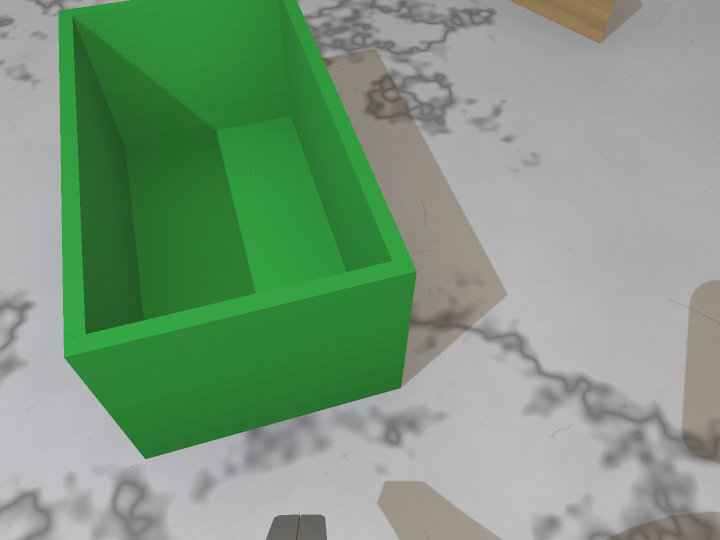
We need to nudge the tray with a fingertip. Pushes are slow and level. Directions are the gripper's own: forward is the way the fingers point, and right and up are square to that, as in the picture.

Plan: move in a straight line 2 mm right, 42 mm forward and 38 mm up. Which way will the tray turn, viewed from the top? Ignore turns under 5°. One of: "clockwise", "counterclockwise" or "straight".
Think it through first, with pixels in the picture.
The push goes from (300, 523) to (318, 278).
In the picture, it goes mostly up.
The center of mass is at (226, 205). Projected to the push's height, it's at (217, 168).
The push's line passes right of the center of mass.
Pushing up, right of the center of mass, turns it counterclockwise.
Answer: counterclockwise

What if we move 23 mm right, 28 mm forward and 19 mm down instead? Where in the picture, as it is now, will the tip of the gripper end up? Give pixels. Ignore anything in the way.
(408, 525)

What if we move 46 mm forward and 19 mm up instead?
(313, 345)

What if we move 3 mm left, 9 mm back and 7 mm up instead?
(274, 517)

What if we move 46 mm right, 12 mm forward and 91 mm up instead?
(552, 17)

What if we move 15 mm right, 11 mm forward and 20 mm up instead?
(378, 399)
